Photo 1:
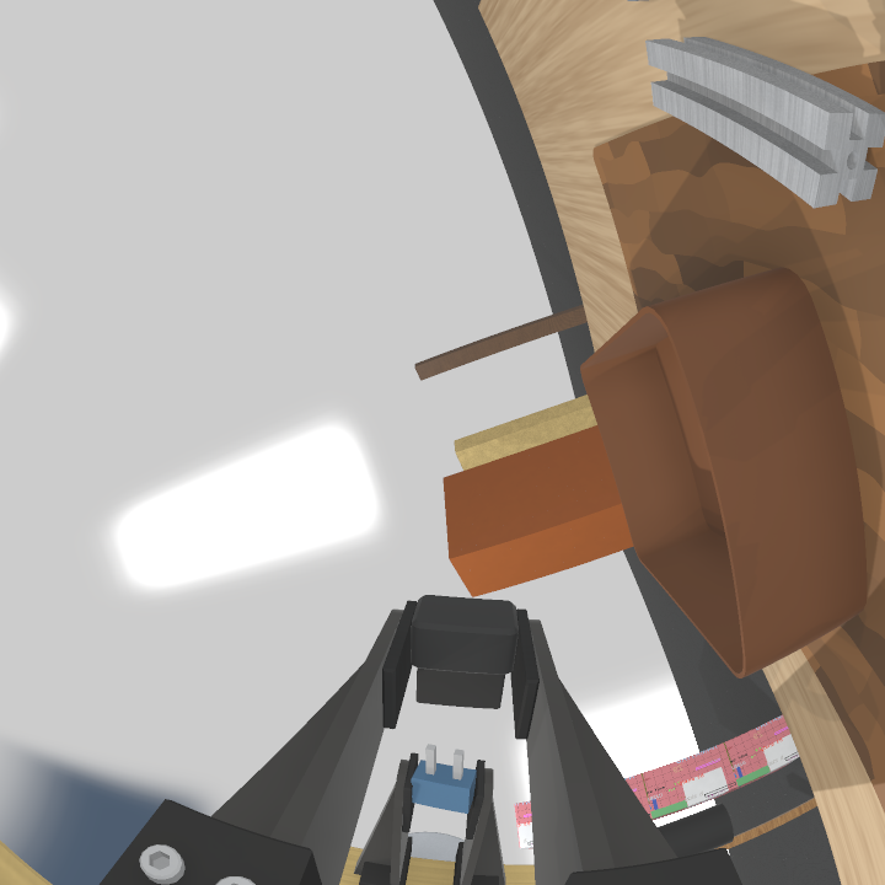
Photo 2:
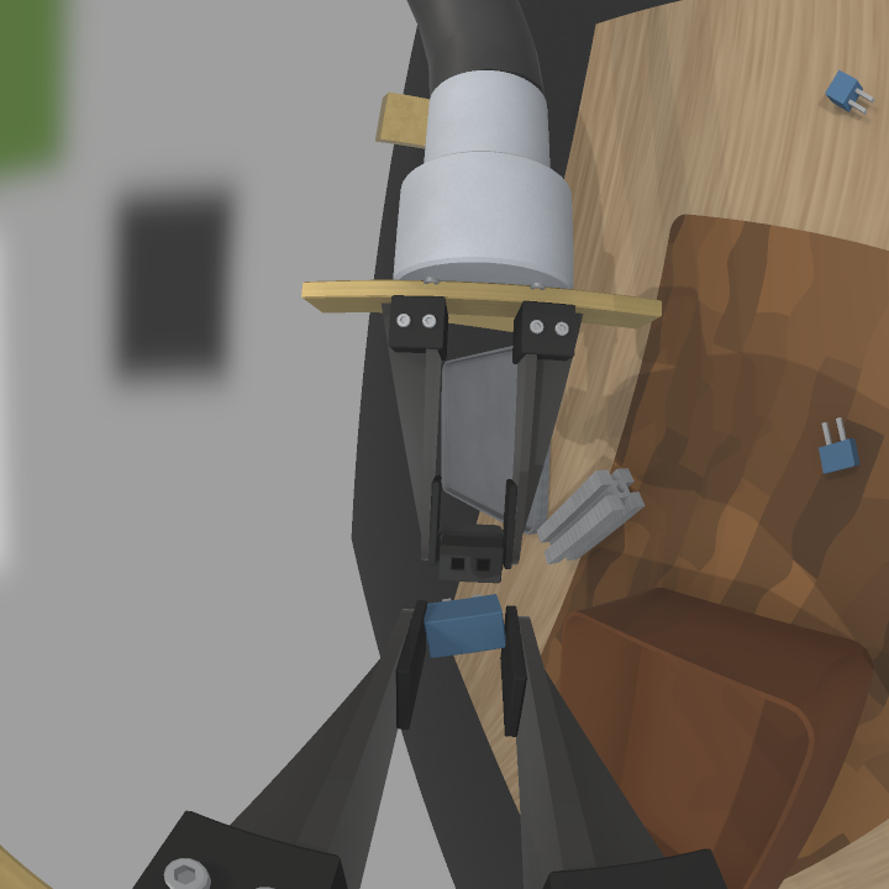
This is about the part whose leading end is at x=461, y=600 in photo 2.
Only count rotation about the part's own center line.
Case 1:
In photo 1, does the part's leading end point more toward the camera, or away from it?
Toward
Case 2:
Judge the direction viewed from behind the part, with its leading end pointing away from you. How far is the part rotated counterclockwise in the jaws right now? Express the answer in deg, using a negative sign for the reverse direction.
11
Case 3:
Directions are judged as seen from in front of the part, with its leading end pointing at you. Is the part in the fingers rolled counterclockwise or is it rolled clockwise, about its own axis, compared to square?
Clockwise
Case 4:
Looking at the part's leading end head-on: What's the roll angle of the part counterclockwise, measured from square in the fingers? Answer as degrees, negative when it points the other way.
-11
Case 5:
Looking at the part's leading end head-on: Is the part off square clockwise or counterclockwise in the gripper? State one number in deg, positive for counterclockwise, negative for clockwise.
-11
